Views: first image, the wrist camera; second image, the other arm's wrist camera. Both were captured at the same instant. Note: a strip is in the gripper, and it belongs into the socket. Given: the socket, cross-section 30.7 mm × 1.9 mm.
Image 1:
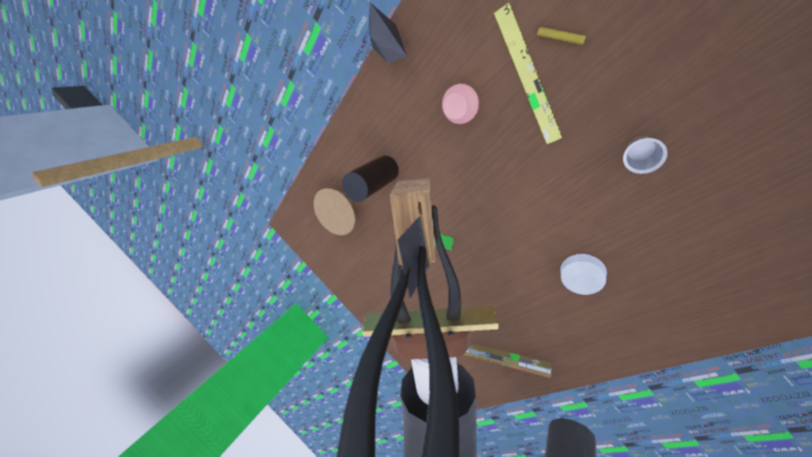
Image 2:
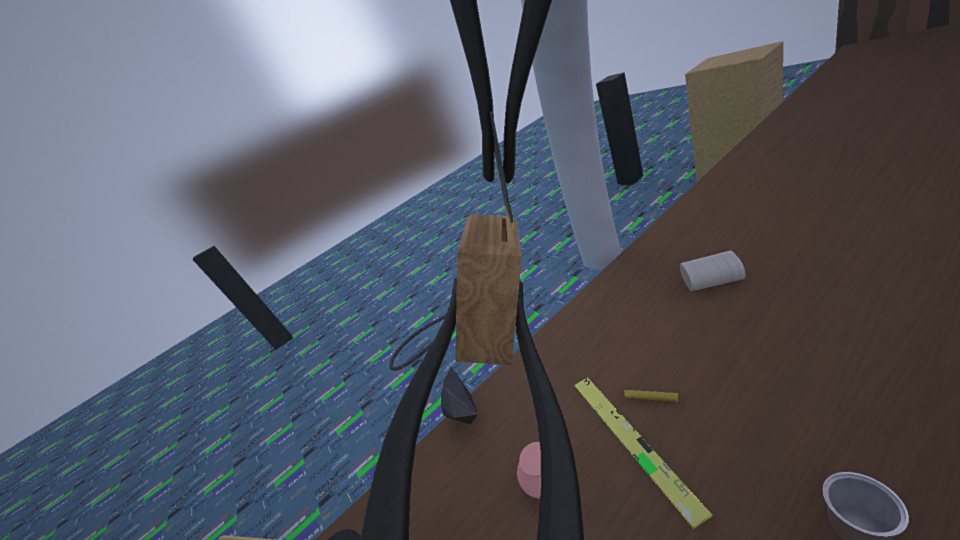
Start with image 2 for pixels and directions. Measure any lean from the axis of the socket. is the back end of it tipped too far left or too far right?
left

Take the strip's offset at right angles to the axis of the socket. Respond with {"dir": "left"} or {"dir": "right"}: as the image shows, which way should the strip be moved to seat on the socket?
{"dir": "left"}

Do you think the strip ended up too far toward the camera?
Yes

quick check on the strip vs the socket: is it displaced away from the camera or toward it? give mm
toward the camera, 5.1 mm

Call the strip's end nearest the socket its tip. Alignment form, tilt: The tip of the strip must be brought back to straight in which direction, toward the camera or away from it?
The tip must be brought back 1.8° toward the camera.
